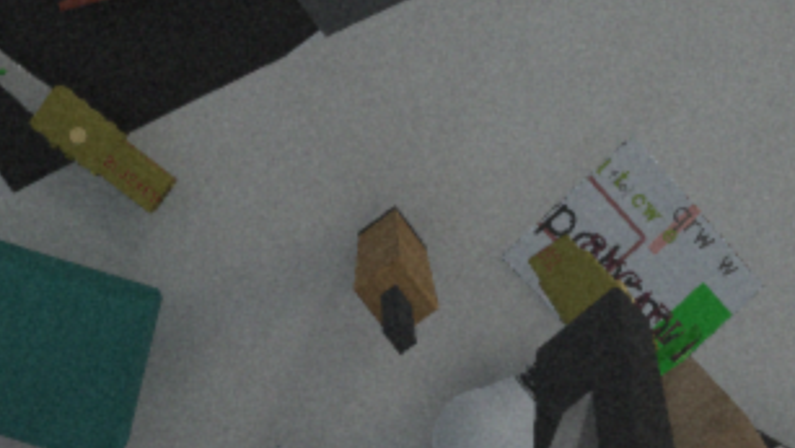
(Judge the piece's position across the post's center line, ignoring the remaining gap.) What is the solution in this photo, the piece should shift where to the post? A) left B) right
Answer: A

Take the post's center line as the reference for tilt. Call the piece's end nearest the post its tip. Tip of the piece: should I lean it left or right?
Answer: Right.

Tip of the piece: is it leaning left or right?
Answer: Left.

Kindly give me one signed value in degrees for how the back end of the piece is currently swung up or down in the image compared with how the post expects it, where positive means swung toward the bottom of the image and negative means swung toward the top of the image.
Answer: +3°

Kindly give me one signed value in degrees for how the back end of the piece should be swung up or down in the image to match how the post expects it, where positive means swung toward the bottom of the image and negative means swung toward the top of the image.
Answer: -3°

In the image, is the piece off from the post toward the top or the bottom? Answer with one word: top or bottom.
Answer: top

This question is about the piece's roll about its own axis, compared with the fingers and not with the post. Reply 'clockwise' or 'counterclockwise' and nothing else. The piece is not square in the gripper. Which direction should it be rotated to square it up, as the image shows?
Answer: counterclockwise
